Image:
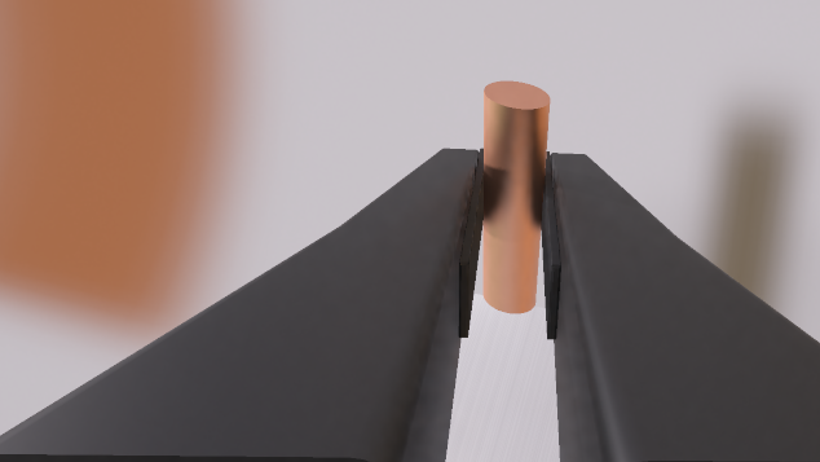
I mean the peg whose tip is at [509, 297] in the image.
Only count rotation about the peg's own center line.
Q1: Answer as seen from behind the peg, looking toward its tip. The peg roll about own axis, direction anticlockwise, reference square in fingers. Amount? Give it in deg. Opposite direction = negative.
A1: -25
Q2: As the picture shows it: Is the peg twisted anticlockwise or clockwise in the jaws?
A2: Clockwise
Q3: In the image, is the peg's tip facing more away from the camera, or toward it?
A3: Away
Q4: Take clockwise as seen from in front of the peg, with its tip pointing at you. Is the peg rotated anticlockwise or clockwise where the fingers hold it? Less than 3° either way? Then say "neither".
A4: Anticlockwise
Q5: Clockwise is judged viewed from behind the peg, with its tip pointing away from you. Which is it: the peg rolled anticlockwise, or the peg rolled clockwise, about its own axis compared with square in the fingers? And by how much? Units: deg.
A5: Clockwise, 25°
